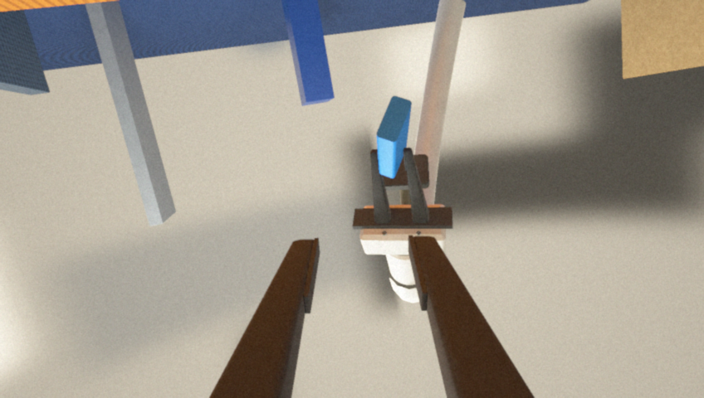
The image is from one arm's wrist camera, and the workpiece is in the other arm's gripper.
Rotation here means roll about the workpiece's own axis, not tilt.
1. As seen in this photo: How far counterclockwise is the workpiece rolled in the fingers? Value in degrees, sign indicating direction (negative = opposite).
-20
